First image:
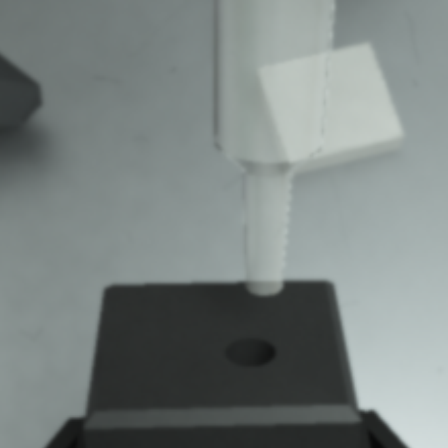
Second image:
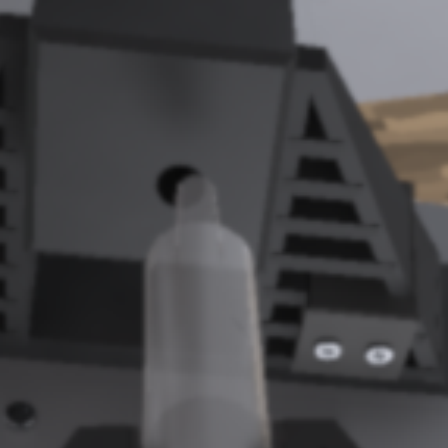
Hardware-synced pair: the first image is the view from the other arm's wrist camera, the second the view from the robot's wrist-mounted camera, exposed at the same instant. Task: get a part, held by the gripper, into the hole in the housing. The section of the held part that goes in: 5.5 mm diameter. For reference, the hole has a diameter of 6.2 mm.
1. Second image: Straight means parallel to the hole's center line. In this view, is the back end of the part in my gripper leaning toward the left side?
No

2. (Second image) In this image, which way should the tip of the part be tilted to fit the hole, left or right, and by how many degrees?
Right, 2 degrees

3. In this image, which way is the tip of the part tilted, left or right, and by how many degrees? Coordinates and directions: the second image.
Left, 2 degrees

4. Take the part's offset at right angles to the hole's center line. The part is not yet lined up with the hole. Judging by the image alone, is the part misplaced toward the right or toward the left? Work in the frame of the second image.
Toward the right

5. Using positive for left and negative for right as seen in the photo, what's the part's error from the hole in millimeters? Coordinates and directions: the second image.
-1.9 mm

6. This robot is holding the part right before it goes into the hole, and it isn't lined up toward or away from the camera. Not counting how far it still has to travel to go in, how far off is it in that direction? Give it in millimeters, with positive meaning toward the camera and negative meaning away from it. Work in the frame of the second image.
+3.4 mm

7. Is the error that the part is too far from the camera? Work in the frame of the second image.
No

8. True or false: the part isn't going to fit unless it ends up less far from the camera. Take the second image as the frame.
False
